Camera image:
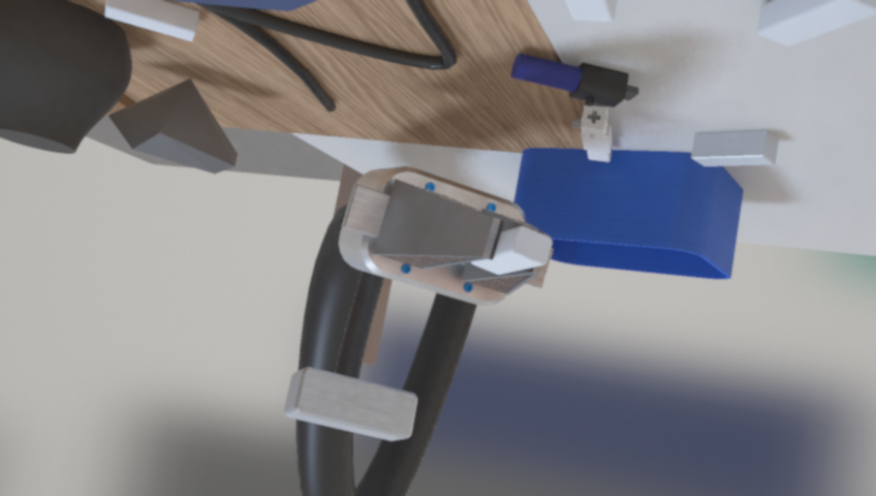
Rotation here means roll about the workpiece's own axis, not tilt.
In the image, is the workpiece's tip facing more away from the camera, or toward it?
Toward
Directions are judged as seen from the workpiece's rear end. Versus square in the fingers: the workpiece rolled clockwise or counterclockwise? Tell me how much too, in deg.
5 degrees counterclockwise
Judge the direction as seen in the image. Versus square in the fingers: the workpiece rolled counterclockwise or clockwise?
Clockwise
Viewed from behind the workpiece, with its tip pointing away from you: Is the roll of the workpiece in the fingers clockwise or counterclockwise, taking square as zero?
Counterclockwise
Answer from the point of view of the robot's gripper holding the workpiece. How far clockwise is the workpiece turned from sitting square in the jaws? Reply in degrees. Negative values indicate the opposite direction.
-5
